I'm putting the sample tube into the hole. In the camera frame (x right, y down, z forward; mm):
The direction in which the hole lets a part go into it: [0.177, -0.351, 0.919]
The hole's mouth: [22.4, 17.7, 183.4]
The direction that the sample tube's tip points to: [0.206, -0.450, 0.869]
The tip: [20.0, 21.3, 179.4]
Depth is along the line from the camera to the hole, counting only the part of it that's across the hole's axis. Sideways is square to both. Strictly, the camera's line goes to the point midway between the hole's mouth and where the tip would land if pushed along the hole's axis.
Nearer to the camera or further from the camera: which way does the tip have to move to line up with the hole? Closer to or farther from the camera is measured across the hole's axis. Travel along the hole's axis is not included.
nearer
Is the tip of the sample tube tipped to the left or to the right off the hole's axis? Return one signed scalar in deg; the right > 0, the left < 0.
1
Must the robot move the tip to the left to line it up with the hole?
no
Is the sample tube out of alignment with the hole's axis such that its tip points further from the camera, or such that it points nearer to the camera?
nearer
